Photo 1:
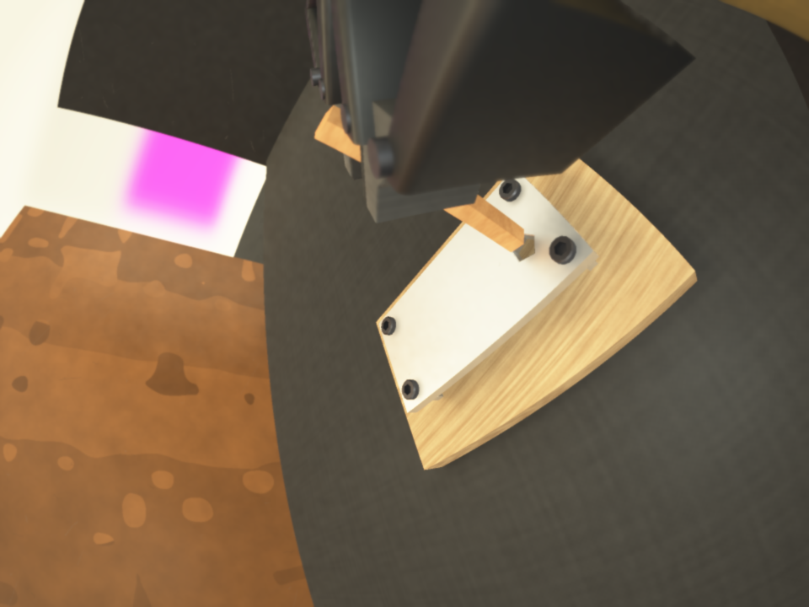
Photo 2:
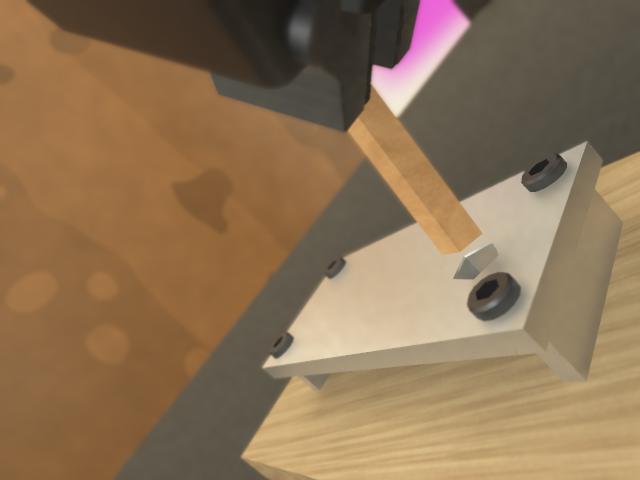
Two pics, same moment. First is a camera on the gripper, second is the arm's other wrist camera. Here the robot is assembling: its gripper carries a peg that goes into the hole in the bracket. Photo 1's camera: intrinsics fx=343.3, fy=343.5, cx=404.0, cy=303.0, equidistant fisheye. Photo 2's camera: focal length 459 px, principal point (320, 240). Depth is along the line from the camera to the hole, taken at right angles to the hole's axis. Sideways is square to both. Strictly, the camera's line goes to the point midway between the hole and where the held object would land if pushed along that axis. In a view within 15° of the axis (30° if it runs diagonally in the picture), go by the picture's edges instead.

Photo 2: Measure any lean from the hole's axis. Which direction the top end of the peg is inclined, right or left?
It is inclined to the right.
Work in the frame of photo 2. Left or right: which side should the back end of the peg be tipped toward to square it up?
Left
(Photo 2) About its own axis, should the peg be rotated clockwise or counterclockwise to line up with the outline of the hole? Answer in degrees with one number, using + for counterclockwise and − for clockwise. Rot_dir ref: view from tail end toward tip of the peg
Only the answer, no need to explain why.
-3
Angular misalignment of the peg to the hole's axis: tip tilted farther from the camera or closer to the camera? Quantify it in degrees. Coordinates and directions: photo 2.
5° closer
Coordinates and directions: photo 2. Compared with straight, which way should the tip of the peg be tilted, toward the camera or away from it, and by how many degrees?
Away from the camera, 5°
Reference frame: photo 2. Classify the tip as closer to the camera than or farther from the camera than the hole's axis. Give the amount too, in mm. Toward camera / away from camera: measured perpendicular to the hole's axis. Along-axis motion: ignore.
0.4 mm farther
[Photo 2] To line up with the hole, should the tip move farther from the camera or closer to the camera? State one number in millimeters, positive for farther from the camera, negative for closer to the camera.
-0.4
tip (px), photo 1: (514, 239)
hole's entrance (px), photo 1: (523, 246)
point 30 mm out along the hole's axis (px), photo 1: (443, 201)
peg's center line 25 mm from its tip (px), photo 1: (442, 190)
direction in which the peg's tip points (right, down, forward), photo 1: [0.79, 0.30, 0.53]
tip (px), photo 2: (462, 241)
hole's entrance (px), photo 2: (475, 261)
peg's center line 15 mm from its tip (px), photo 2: (403, 161)
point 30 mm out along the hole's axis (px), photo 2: (336, 116)
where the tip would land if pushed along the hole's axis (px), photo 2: (478, 257)
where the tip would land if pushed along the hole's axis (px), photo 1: (522, 244)
